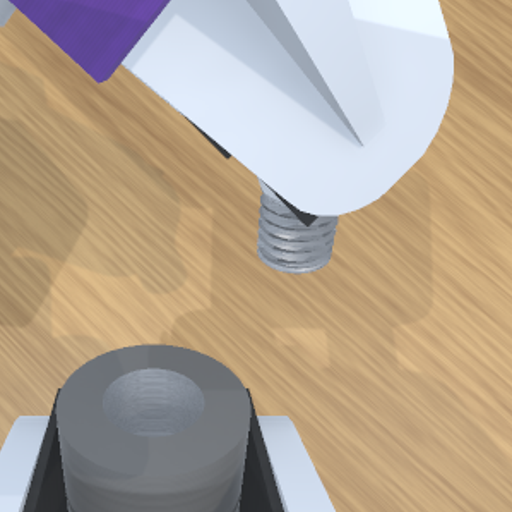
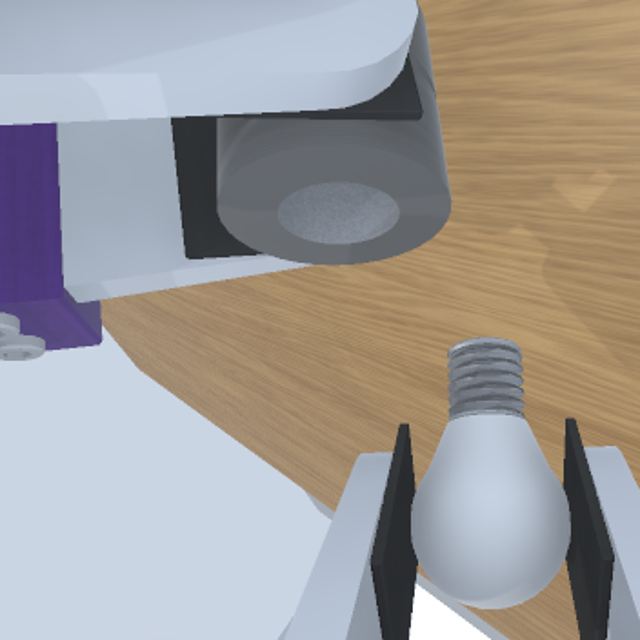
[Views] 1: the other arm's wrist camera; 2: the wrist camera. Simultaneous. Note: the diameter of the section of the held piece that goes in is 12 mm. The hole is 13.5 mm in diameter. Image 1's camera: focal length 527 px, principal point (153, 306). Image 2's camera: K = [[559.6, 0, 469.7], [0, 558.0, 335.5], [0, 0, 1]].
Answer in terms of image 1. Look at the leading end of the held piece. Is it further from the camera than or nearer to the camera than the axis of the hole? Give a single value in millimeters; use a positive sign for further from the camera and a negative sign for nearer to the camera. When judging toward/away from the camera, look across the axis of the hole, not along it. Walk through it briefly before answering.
Image 1: leading end at (293, 254), hole at (153, 400)
Image 2: leading end at (484, 350), hole at (340, 216)
Let g be the gap along the axis, d the offset away from image 1's camera, and s the offset to the right in image 1
s ≈ 18.2 mm
In image 1 it looks 23.1 mm out along the axis: 0.75 g + 0.65 d - 0.11 s = 23.1
In image 2 it looks 20.8 mm across the axis (right is positive): 0.95 d - 0.3 s = 20.8
Solving: g = 9.5 mm, d = 27.6 mm
So: 27.6
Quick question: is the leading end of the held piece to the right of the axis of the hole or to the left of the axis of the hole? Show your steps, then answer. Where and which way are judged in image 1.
Leading end at (293, 254), hole at (153, 400)
Gap along the axis ≈ 9.9 mm
Pushed straight in, it lands at (285, 306)
Its miss has a component of 121.1 px to the right
Scale that way ≈ 6.66 px/mm
Offset = 121.1 / 6.66 = 18.2 mm
So: right
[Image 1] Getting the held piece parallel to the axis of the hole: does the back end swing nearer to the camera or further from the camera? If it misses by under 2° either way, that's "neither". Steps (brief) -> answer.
If it were straight, the held piece would be seen about 66° from end-on
It's seen about 57° from end-on
Its back end leans 66 - 57 = 9° nearer to the camera, so its leading end points further from the camera
So: further
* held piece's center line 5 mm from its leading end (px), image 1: (296, 227)
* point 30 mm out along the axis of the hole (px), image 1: (153, 176)
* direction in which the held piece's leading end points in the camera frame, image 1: [0.06, 0.78, 0.63]
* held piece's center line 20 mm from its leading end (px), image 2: (488, 478)
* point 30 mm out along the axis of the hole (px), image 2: (360, 486)
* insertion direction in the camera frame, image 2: [-0.14, -0.95, 0.30]
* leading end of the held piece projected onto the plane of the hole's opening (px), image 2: (476, 293)
